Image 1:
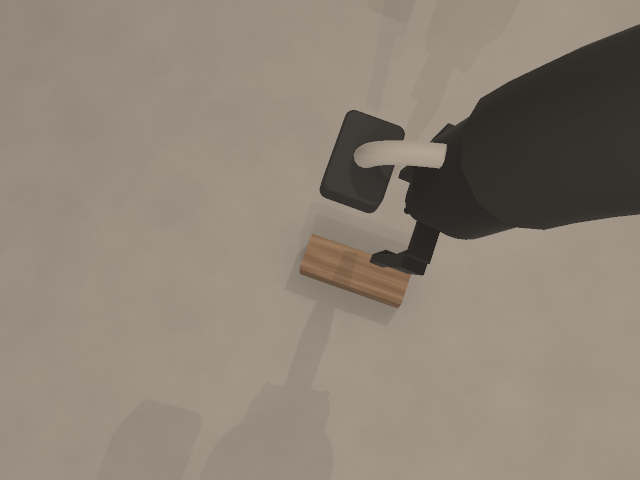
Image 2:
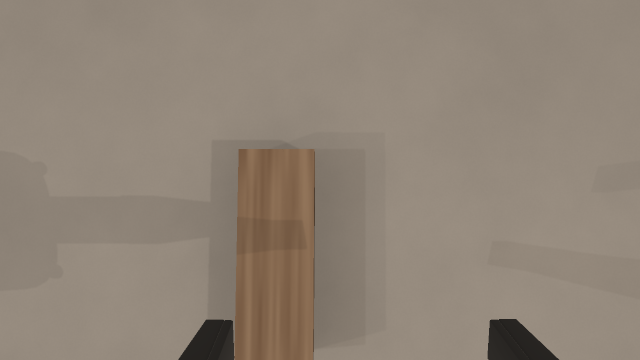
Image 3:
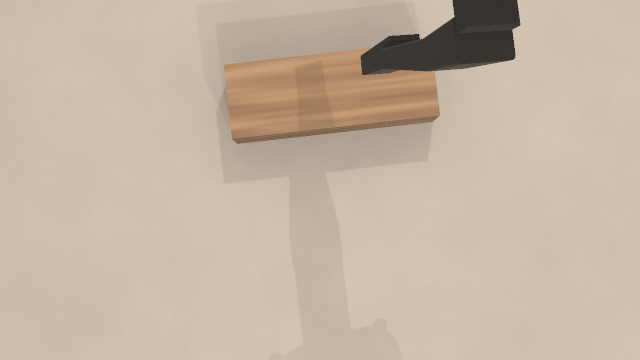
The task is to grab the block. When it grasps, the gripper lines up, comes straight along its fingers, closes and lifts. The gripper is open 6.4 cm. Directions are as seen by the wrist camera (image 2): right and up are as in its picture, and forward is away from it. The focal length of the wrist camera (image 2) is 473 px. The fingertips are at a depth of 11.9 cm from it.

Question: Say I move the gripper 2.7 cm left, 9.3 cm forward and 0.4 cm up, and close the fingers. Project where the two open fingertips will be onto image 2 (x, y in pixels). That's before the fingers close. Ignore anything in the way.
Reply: (211, 260) and (354, 260)

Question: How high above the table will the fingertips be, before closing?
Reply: 2.2 cm

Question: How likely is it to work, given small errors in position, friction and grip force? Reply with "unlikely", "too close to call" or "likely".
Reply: likely

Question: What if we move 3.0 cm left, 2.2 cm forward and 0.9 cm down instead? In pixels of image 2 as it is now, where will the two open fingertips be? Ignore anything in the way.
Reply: (145, 343) and (360, 343)

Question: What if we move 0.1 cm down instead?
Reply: (233, 341) and (487, 340)

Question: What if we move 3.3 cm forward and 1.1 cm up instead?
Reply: (252, 271) and (451, 271)

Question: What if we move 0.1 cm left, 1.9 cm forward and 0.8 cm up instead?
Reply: (241, 288) and (461, 288)

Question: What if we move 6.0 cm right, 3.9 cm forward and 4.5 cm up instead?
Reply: (433, 166) and (624, 165)
